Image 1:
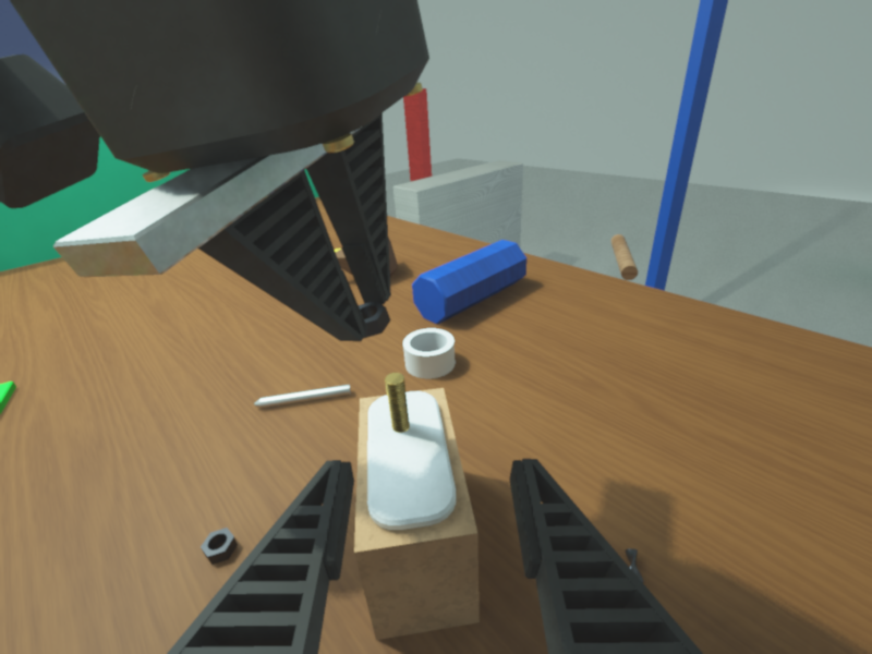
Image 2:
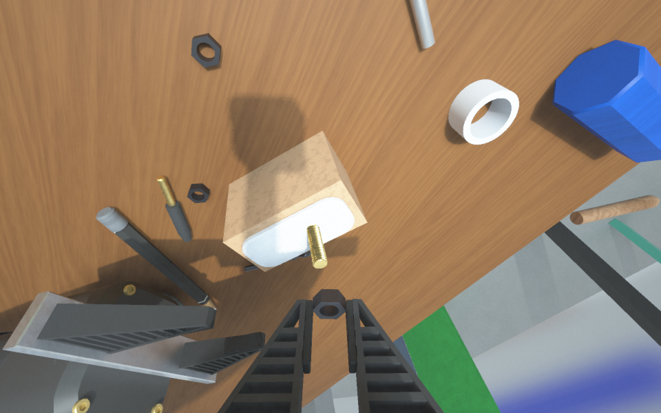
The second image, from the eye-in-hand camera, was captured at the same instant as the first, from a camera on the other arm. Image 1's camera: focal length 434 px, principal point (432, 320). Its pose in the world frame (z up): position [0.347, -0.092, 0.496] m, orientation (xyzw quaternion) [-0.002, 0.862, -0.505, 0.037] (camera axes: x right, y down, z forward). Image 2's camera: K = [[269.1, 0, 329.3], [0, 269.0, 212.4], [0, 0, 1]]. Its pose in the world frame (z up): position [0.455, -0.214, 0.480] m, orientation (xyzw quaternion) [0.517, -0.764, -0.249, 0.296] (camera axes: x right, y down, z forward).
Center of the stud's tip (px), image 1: (394, 378)
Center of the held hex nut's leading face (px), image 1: (372, 326)
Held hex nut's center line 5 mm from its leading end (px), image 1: (366, 312)
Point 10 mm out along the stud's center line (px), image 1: (390, 349)
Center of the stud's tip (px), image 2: (320, 264)
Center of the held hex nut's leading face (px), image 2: (329, 297)
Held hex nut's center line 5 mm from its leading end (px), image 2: (329, 310)
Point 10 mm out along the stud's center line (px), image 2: (325, 286)
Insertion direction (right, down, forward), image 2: [-0.20, -0.69, 0.70]
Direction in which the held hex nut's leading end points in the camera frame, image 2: [-0.01, -0.61, 0.79]
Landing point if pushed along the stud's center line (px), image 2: (320, 256)
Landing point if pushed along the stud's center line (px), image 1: (379, 375)
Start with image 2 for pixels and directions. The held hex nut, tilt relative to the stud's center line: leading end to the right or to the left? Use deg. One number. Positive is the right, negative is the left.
10
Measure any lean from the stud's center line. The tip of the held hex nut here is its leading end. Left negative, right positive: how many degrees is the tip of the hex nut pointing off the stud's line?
10°
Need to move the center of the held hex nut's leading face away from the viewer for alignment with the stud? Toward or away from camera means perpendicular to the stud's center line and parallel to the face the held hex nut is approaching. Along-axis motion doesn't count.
Yes
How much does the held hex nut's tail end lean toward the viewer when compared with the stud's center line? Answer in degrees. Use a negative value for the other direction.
8
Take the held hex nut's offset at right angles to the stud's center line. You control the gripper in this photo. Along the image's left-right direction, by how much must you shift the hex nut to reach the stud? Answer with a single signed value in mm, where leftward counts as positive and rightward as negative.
+0.7 mm
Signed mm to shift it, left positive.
0.7 mm
